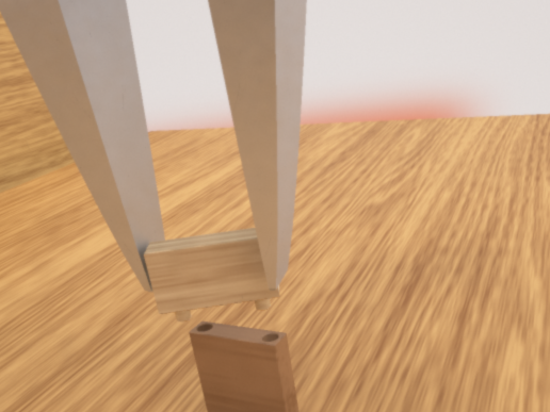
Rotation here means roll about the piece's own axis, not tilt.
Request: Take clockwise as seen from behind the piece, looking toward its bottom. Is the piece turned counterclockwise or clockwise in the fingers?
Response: Counterclockwise
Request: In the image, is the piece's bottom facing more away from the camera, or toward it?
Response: Away
